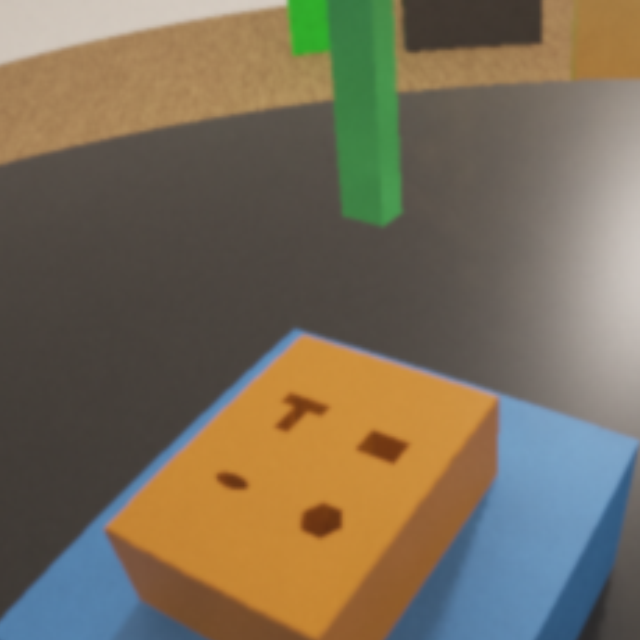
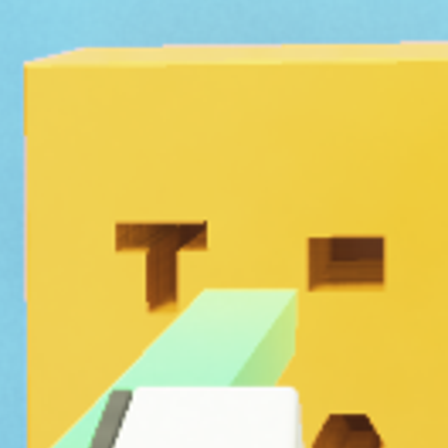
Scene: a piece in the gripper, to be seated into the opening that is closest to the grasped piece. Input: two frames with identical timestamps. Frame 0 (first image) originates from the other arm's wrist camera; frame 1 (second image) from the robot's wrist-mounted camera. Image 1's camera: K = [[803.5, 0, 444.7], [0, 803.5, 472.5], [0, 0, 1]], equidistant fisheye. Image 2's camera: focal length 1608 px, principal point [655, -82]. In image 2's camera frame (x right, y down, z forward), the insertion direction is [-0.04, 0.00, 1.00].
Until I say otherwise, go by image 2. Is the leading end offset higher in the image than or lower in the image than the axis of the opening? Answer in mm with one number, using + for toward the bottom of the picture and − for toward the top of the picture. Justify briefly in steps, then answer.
Leading end at [250, 320], opening at [346, 264]
Gap along the axis ≈ 42.4 mm
Pushed straight in, it lands at [336, 219]
Its miss has a component of 44.3 px toward the top of the picture
Scale that way ≈ 9.63 px/mm
Offset = 44.3 / 9.63 = 4.6 mm
=> -4.6
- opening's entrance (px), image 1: [382, 446]
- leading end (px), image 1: [372, 213]
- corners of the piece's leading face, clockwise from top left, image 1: [342, 215], [361, 202], [401, 212], [383, 226]
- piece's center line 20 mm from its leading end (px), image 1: [364, 84]
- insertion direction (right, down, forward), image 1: [0.03, 0.69, 0.72]
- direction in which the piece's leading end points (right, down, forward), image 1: [0.00, 0.69, 0.72]
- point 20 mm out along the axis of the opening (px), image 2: [313, 310]
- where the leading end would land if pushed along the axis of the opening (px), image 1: [391, 428]
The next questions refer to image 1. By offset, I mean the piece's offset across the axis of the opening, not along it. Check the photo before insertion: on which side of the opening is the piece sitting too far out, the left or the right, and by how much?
The right, 1.9 mm
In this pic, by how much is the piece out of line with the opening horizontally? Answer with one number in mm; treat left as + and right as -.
-1.9 mm
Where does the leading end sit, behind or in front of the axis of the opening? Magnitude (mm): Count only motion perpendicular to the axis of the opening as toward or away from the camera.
4.3 mm behind
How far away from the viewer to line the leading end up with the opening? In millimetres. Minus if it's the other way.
-4.3
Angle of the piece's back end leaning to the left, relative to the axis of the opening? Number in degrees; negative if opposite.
-1
